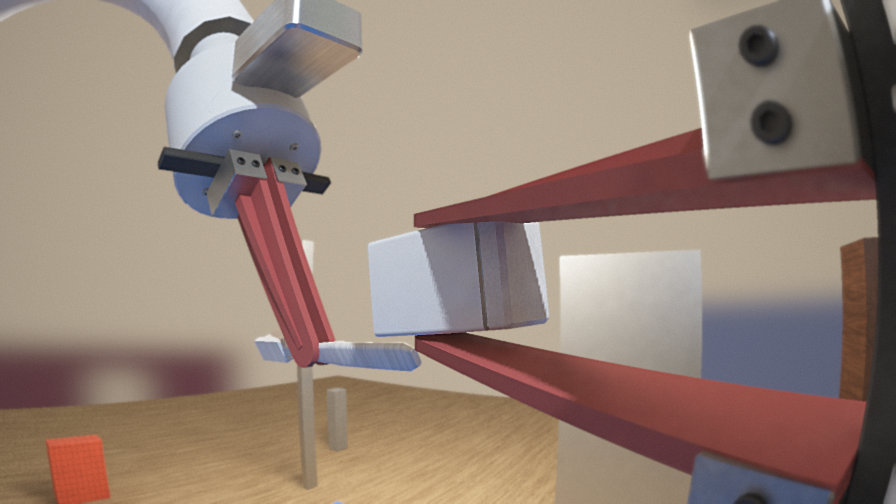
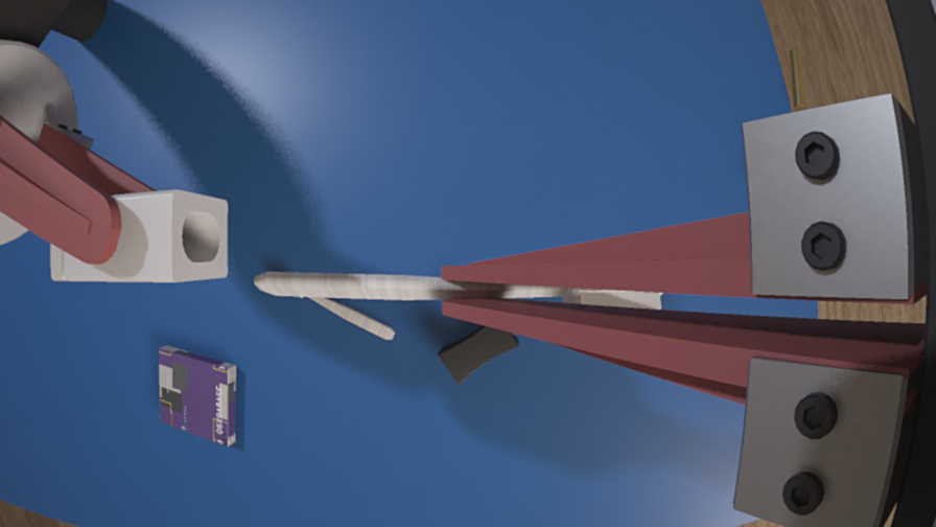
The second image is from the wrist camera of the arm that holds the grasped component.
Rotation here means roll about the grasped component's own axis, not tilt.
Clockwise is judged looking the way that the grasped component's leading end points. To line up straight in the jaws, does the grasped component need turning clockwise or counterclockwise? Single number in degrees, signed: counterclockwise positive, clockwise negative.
+25
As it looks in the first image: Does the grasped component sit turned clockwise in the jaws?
no
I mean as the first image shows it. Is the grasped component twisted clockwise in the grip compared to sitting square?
no
